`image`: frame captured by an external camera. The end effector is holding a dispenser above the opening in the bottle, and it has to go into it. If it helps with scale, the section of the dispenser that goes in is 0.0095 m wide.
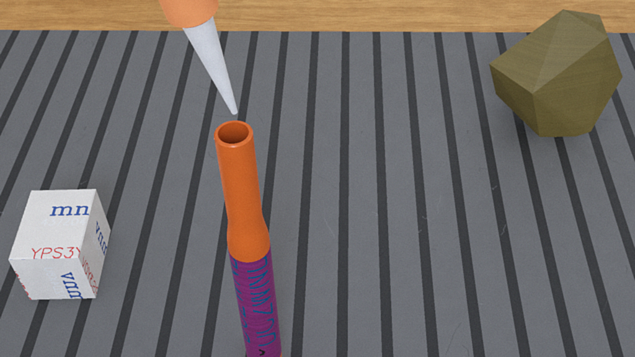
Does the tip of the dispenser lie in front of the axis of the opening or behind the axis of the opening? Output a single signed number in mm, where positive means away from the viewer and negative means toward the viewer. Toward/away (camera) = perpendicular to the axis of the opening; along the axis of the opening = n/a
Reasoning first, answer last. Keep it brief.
Tip at (234, 112), opening at (233, 132)
Gap along the axis ≈ 10.2 mm
Pushed straight in, it lands at (237, 135)
Its miss has a component of 3.6 px toward the viewer
Scale that way ≈ 2.14 px/mm
Offset = 3.6 / 2.14 = 1.7 mm
Answer: -1.7
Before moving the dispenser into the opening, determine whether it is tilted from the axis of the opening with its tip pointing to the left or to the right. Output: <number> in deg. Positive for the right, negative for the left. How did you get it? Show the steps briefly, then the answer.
Tip at (234, 112)
30 mm back along its center line: (204, 39)
If it were straight, that would be at (223, 32)
The difference has a component of 19.8 px to the left
At about 3.61 px/mm, that's 19.8 / 3.61 = 5.5 mm
Its rear end leans asin(5.5 / 30) = 11° that way, so its tip points to the right
Answer: 11
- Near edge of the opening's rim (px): (234, 143)
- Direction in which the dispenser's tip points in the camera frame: [0.19, 0.60, 0.77]
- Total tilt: 11 degrees
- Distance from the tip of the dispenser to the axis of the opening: 2.1 mm
